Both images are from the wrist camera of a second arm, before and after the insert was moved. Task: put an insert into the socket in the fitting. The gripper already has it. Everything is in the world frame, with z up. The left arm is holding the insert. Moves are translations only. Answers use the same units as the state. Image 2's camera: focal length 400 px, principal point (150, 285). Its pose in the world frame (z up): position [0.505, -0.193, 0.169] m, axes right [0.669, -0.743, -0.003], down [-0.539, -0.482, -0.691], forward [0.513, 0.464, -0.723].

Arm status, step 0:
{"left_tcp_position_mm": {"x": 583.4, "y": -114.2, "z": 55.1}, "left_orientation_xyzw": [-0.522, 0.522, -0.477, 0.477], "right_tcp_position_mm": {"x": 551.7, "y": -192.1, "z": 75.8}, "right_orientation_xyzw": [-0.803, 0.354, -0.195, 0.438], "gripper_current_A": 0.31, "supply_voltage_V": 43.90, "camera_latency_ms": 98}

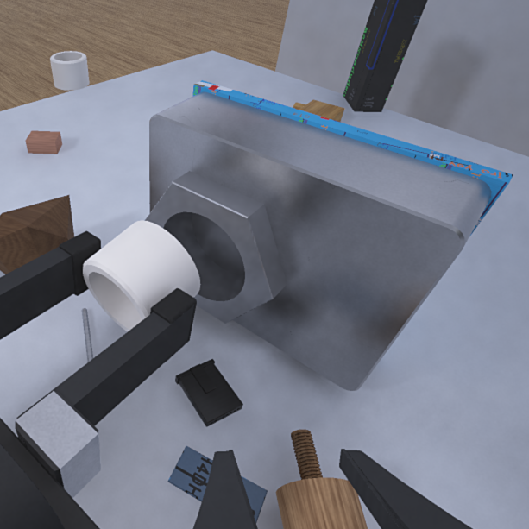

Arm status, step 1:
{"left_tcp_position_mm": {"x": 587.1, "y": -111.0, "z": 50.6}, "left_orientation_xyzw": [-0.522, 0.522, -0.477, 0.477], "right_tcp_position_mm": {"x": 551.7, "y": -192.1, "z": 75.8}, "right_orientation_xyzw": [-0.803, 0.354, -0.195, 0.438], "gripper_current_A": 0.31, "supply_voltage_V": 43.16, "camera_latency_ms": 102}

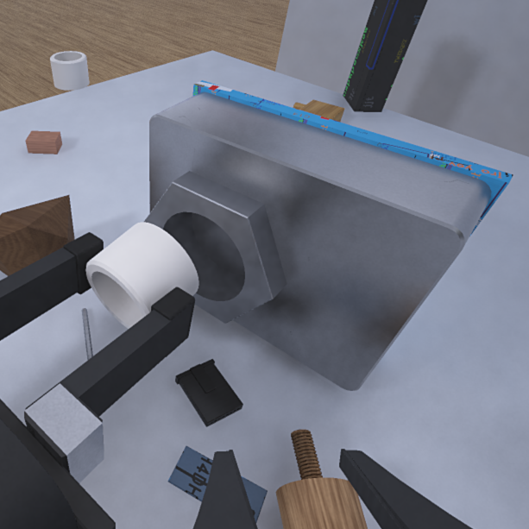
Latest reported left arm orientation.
[-0.522, 0.522, -0.477, 0.477]
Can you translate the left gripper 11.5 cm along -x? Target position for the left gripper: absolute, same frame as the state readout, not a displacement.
{"x": 472.1, "y": -111.0, "z": 50.6}
